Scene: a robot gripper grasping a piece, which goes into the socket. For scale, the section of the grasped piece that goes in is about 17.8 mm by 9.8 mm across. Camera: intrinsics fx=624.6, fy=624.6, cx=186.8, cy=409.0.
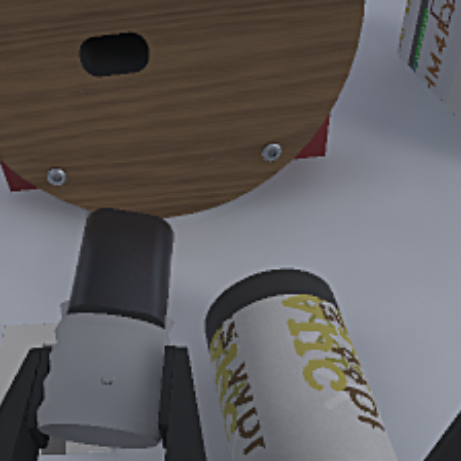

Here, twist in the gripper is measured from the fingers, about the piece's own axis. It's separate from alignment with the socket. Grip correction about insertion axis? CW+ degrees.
-14°

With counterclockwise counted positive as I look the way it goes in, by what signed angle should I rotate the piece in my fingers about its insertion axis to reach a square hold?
14°

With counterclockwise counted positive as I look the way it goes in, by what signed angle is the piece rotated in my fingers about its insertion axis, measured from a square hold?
-14°

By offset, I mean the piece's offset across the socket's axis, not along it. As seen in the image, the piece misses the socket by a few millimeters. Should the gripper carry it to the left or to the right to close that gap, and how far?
To the left, 2.7 mm

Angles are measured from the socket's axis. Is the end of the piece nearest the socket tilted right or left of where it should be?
right

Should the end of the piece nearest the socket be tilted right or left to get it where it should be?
left

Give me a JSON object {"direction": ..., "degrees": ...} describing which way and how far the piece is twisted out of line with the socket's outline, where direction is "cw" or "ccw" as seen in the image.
{"direction": "cw", "degrees": 14}

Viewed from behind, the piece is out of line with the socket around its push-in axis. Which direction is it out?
Clockwise
